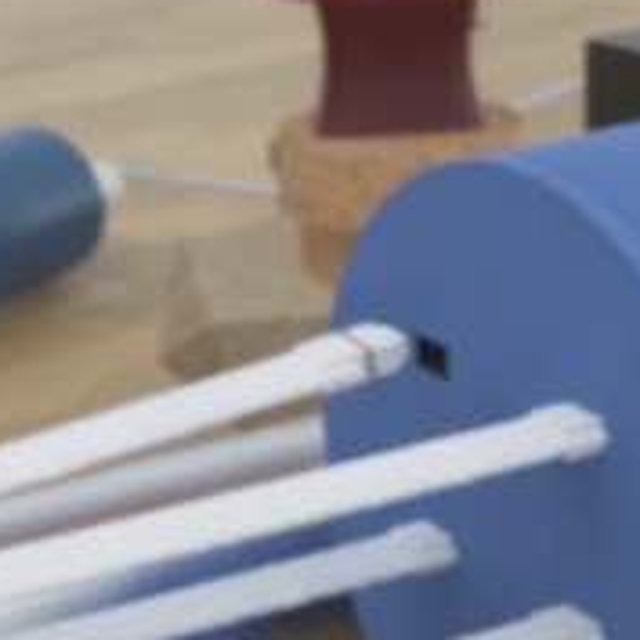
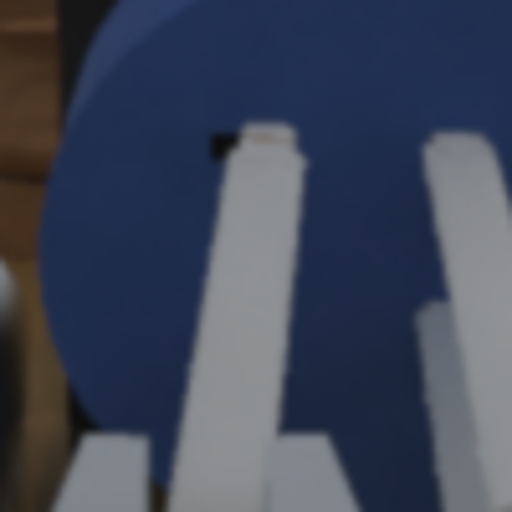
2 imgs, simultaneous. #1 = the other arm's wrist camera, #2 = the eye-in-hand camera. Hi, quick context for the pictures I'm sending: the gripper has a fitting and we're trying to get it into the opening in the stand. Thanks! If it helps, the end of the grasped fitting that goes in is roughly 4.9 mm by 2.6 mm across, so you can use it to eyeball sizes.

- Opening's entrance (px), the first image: (431, 356)
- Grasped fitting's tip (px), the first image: (397, 341)
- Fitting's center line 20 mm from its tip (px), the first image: (183, 411)
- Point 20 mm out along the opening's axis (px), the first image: (228, 404)
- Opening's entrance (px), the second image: (236, 147)
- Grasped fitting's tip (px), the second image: (270, 133)
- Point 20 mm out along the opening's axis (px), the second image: (232, 222)
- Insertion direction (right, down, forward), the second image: [0.03, -0.29, 0.96]
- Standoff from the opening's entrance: 5.4 mm
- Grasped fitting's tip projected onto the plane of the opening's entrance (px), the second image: (270, 114)
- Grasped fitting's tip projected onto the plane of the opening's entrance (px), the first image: (451, 329)
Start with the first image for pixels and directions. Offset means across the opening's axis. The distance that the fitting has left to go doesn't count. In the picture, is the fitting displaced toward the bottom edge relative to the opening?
No
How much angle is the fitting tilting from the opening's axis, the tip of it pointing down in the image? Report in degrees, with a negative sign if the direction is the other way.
-4.6
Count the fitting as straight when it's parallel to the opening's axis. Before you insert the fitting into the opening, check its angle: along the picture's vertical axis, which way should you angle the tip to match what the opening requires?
Down
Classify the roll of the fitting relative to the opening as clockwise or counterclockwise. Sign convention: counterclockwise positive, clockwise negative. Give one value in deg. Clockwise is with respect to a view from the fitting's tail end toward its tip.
-2.2
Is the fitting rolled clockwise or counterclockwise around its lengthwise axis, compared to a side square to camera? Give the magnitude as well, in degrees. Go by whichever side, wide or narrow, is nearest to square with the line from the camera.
Hard to tell from this view: somewhere between 52.0 degrees clockwise and 22.0 degrees clockwise. I'd look again from closer, or from another side.
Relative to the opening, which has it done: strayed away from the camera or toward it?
toward
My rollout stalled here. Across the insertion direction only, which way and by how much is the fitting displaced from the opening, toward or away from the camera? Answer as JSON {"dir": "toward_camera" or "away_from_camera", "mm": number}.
{"dir": "toward_camera", "mm": 4.3}
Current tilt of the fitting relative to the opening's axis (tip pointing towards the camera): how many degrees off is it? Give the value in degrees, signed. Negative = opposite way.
5.1
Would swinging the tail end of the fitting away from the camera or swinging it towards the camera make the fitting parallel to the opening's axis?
Towards
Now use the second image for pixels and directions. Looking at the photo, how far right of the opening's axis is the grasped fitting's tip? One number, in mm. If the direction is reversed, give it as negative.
3.2
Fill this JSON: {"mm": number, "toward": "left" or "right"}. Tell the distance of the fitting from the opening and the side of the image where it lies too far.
{"mm": 3.2, "toward": "right"}
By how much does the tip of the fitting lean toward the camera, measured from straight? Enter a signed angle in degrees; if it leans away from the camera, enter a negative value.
6.2°
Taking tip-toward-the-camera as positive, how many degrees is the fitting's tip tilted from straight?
6.2 degrees
